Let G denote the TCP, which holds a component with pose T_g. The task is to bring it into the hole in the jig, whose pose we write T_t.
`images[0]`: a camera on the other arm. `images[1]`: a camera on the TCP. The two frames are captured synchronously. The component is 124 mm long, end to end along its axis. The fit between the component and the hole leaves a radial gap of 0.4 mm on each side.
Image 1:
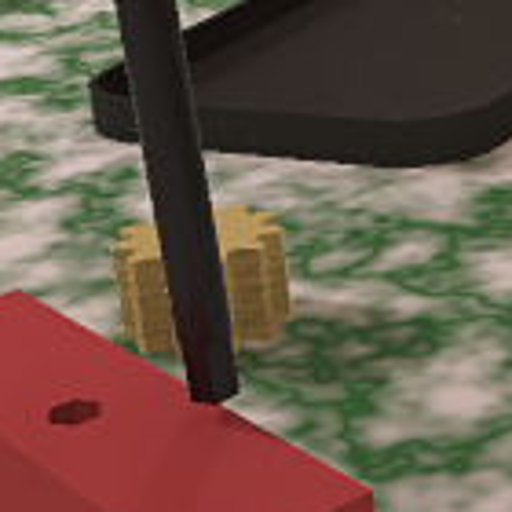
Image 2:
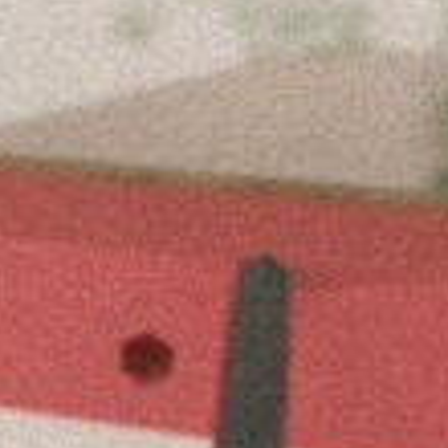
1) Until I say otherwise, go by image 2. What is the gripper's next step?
Swing the component's rear end 4° left and 4° towards the camera, pivoting on its tip. Move the component 12 mm left and 18 mm away from the camera. Then push it straight in.
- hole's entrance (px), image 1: [74, 412]
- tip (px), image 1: [215, 392]
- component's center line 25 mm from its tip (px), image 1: [188, 243]
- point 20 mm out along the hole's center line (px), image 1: [55, 290]
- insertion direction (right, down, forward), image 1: [0.11, 0.95, 0.30]
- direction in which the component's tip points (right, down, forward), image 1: [0.14, 0.91, 0.39]
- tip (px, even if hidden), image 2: [262, 277]
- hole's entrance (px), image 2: [146, 359]
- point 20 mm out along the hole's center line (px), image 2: [125, 413]
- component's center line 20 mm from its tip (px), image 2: [257, 340]
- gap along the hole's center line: 2 mm
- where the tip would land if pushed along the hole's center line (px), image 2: [263, 271]
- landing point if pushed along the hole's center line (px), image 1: [217, 407]
